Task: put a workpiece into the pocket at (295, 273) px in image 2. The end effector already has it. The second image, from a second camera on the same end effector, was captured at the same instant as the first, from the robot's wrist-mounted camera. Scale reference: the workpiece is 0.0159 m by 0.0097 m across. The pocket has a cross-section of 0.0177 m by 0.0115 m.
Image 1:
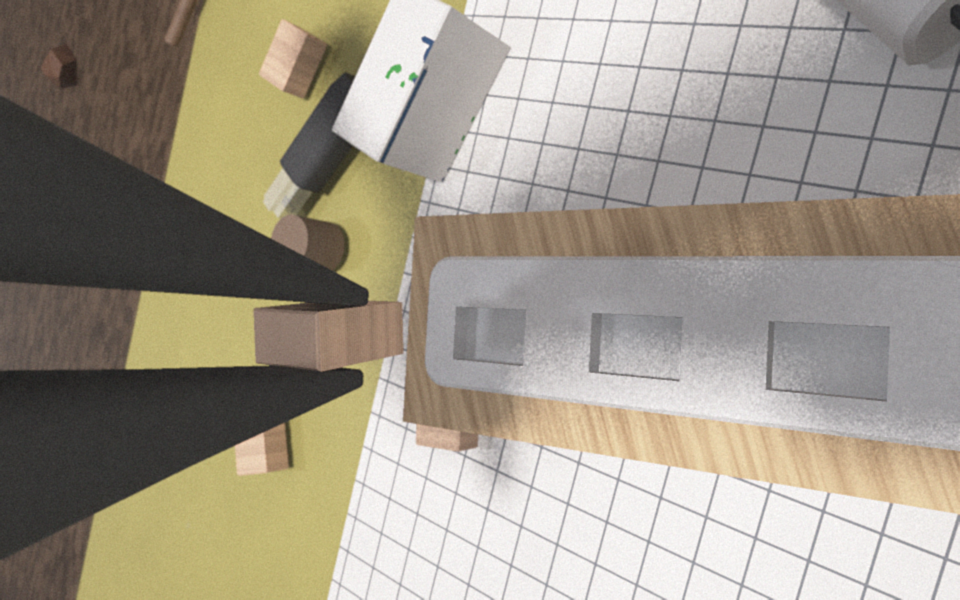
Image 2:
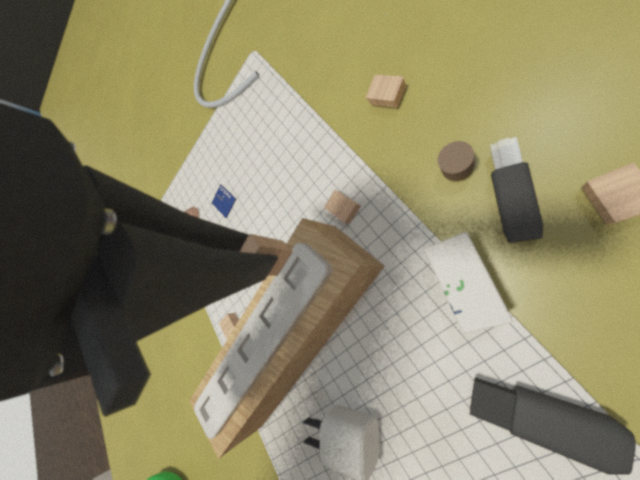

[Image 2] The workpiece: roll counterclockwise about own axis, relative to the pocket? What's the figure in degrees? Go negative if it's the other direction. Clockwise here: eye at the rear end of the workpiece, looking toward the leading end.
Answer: 0

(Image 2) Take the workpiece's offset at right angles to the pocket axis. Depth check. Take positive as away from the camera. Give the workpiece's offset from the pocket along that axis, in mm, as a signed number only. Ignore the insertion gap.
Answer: -7.9

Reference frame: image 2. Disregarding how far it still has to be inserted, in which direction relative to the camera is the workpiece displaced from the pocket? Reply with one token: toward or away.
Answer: toward

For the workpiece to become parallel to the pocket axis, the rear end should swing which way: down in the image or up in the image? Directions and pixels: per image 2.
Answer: Down

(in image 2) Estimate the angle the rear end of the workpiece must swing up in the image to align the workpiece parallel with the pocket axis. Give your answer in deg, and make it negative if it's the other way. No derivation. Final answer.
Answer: -4

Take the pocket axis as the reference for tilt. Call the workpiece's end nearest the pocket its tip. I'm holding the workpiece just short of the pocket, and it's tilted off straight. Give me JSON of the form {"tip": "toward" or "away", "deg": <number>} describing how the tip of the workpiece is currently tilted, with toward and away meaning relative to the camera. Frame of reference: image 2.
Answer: {"tip": "toward", "deg": 6}

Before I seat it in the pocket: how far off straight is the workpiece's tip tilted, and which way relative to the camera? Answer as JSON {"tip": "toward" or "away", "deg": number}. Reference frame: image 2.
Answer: {"tip": "toward", "deg": 6}
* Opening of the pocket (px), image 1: (488, 335)
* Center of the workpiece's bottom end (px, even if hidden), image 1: (372, 325)
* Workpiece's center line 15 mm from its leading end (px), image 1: (314, 334)
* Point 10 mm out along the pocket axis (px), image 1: (460, 334)
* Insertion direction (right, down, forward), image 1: [0.55, 0.06, 0.83]
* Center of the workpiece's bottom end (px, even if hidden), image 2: (281, 258)
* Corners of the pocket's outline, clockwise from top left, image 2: (297, 256), (309, 268), (294, 291), (282, 278)
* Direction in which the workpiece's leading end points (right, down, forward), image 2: [0.62, 0.14, 0.77]
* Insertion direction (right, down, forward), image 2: [0.54, 0.06, 0.84]
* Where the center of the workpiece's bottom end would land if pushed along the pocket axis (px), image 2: (306, 259)
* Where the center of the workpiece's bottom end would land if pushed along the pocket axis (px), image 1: (444, 328)
